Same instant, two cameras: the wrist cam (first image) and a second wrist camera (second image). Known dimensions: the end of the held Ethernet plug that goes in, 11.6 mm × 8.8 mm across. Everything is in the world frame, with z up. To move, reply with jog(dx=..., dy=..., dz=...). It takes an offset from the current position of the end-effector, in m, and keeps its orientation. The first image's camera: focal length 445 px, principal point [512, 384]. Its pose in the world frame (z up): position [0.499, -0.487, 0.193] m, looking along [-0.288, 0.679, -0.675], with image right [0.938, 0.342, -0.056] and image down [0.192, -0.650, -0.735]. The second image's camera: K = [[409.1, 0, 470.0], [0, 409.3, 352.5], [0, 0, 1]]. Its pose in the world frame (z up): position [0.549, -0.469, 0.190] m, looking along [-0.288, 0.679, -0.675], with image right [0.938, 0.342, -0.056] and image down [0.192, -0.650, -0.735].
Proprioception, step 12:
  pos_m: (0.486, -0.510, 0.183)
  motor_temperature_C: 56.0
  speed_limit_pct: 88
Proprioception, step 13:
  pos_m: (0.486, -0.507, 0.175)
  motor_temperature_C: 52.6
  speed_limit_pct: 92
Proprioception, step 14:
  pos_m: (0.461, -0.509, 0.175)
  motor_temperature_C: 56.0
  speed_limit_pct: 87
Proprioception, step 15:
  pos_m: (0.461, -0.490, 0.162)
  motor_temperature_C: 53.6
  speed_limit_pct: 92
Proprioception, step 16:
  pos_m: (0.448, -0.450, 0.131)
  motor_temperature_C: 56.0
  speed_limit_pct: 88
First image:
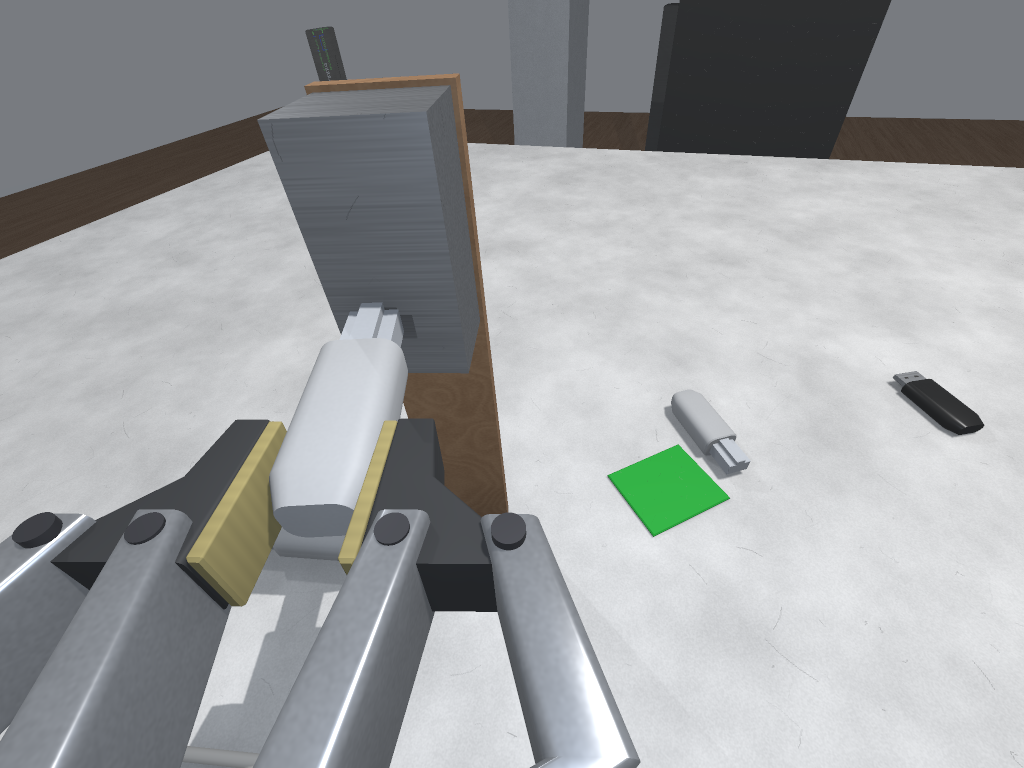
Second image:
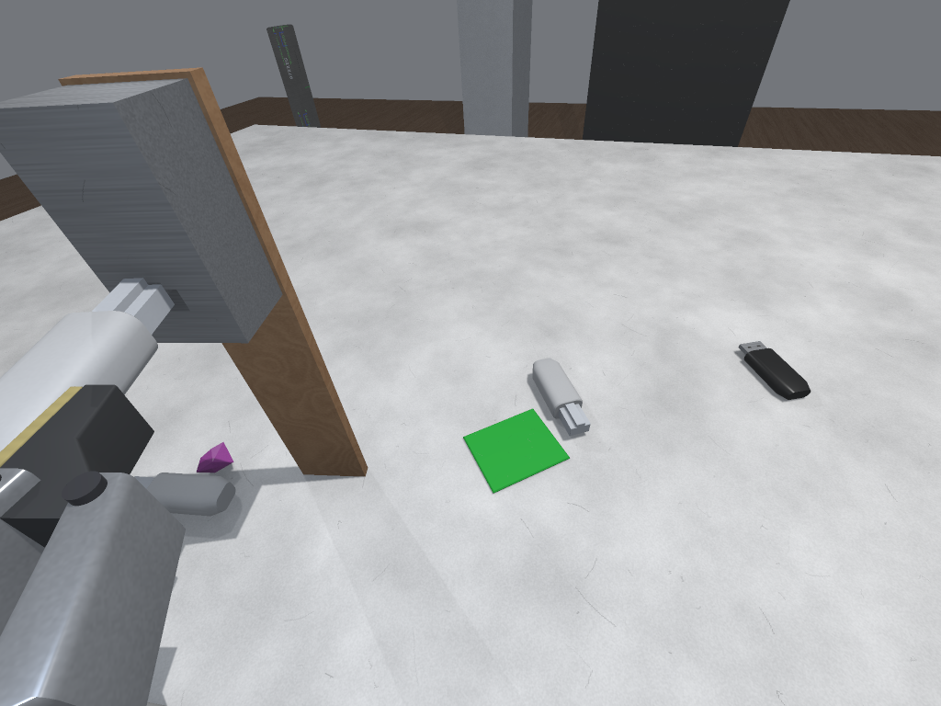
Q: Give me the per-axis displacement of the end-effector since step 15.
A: (-0.013, 0.040, -0.031)
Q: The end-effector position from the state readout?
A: (0.448, -0.450, 0.131)
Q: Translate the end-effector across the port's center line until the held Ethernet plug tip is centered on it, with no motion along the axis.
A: jog(dx=0.002, dy=0.001, dz=-0.002)
